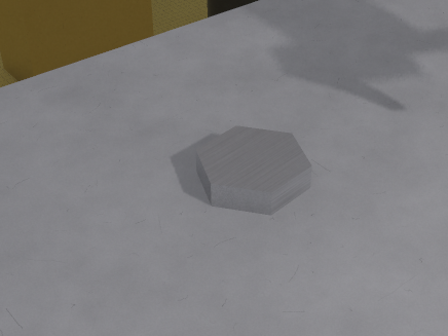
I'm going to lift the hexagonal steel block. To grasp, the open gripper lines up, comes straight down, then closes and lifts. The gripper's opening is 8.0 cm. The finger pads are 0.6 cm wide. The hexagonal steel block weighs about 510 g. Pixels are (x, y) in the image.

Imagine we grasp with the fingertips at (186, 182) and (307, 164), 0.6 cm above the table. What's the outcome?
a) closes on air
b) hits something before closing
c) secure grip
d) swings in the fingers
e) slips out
c
